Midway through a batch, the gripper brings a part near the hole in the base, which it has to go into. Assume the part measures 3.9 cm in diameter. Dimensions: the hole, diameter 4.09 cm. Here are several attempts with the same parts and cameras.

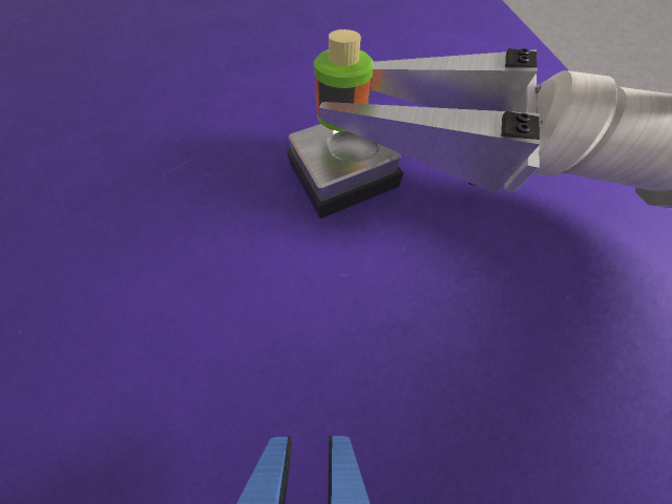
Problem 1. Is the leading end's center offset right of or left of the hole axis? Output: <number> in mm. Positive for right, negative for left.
-10
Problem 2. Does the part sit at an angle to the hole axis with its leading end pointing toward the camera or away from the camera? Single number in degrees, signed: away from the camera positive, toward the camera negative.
-2.9
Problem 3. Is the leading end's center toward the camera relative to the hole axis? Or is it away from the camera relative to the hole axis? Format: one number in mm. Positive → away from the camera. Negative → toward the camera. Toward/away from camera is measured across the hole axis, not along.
10
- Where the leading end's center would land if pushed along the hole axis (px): (342, 134)
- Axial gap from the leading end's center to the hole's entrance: 15 mm

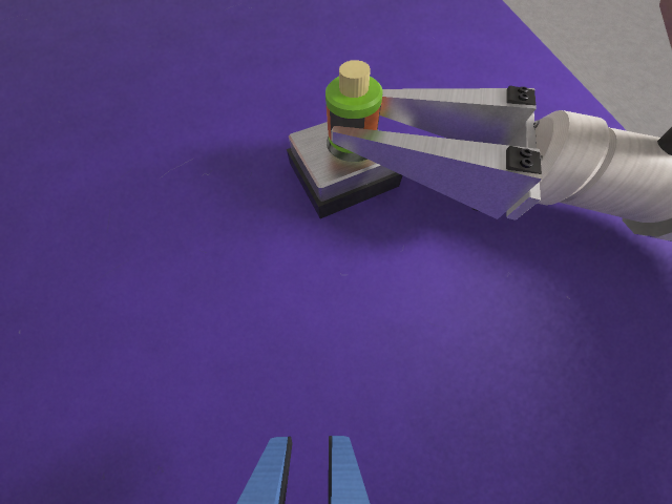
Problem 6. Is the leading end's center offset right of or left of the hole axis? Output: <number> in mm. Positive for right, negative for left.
-1
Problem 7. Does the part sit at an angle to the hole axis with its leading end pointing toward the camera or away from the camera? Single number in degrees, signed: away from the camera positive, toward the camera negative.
2.3
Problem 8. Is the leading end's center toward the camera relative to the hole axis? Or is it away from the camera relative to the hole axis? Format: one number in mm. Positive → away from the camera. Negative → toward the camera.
2
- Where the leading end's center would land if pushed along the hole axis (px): (352, 140)
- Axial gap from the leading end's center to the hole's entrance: 3 mm

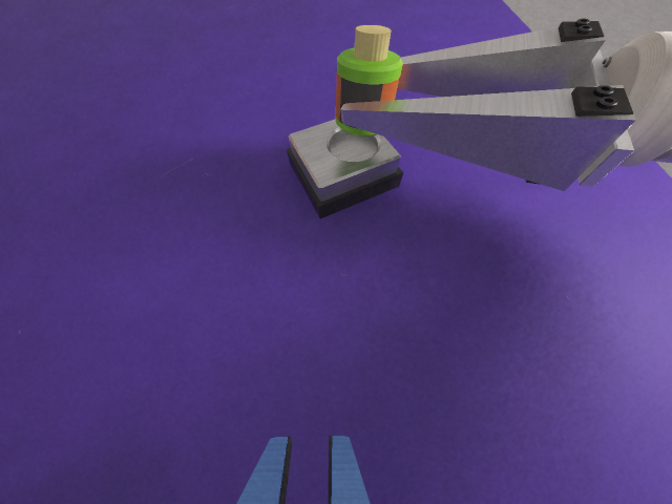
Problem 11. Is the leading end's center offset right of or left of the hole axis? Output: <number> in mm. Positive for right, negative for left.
6
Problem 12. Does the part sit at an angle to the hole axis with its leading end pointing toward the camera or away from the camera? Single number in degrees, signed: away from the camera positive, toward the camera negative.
-9.6
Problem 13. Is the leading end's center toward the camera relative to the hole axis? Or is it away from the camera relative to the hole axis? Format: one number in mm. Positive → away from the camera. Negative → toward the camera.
-9
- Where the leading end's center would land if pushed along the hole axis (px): (360, 149)
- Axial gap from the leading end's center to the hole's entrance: 23 mm

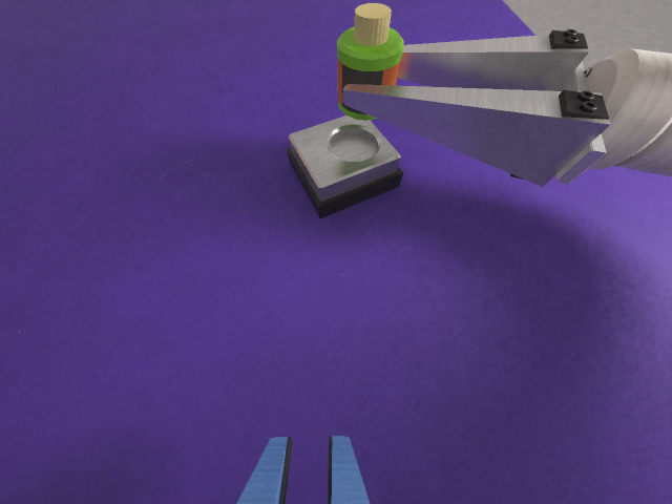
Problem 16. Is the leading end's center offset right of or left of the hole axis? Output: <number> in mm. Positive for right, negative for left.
7
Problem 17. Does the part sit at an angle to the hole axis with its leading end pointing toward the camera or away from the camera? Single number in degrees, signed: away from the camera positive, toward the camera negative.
0.0
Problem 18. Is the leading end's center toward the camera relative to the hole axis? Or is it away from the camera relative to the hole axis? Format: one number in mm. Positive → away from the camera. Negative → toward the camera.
5
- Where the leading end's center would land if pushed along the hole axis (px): (361, 138)
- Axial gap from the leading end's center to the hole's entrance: 29 mm

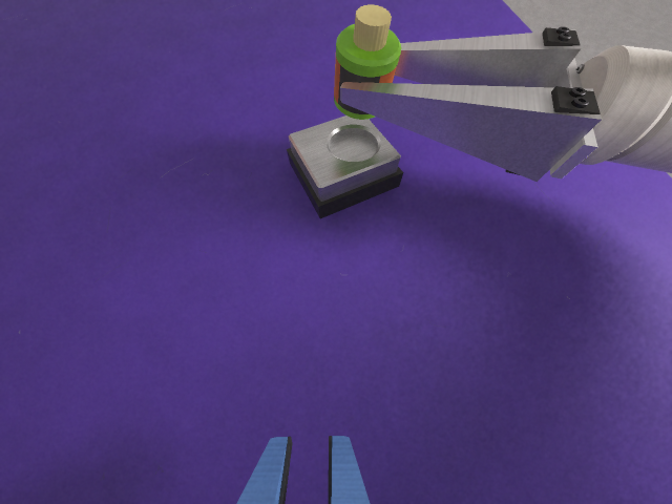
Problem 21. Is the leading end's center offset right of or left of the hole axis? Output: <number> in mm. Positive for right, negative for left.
3
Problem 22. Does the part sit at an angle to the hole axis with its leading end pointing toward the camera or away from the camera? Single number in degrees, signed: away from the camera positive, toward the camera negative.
6.8
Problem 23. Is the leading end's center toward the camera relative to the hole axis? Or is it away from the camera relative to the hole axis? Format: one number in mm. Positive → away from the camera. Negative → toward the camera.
10
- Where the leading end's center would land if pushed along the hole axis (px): (357, 134)
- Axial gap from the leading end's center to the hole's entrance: 28 mm

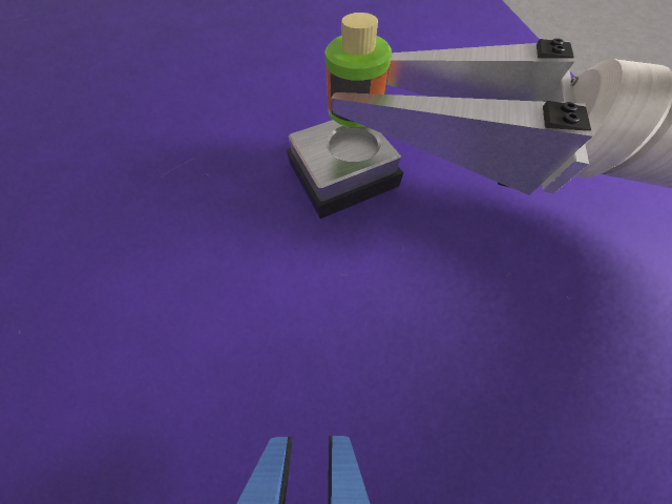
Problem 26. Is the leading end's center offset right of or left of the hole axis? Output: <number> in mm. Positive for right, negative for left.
0
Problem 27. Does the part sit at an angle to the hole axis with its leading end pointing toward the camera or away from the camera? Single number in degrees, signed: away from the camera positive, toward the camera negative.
0.0
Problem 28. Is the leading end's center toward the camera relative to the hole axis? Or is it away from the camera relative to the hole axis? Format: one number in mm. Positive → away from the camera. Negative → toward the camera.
0
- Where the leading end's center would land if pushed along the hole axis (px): (353, 142)
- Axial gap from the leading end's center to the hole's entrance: 26 mm

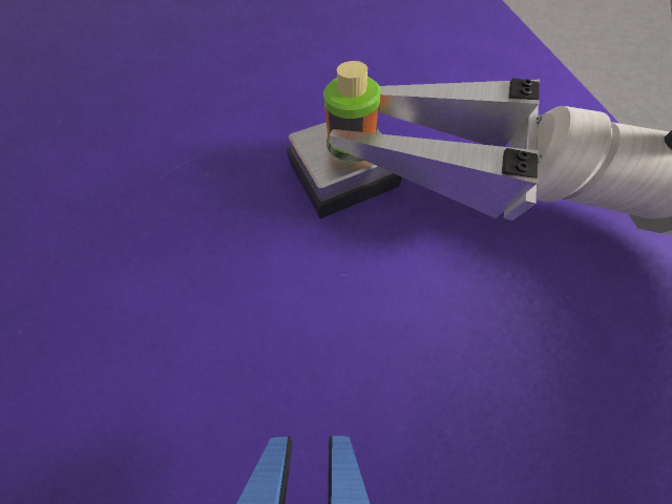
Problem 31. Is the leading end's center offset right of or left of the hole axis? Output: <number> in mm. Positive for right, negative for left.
-2
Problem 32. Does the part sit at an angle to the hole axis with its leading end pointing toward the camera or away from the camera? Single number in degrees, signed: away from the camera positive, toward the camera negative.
1.0
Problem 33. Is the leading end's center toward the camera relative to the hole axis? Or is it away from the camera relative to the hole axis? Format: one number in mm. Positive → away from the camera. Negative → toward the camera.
2
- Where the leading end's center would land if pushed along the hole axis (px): (351, 140)
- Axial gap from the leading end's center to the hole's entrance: 2 mm

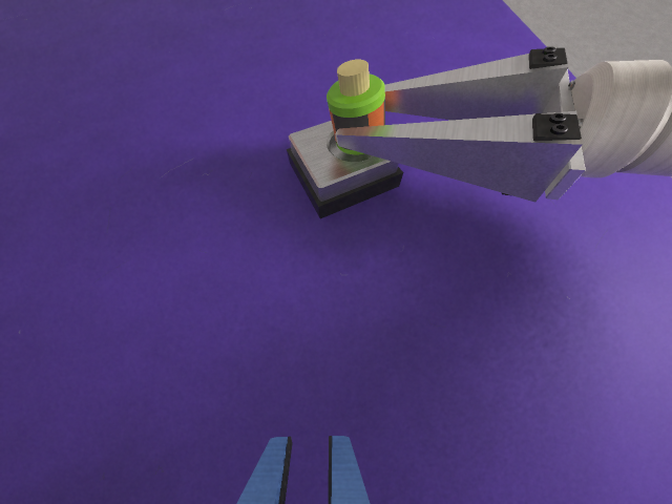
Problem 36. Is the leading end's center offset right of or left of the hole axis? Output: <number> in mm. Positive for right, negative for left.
6
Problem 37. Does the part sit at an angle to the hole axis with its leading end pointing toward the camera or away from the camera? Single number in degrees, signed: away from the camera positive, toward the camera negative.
-1.5
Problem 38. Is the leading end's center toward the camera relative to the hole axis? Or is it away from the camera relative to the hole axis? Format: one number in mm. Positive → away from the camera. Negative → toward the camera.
-3
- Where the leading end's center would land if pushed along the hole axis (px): (360, 145)
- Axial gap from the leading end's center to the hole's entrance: 5 mm
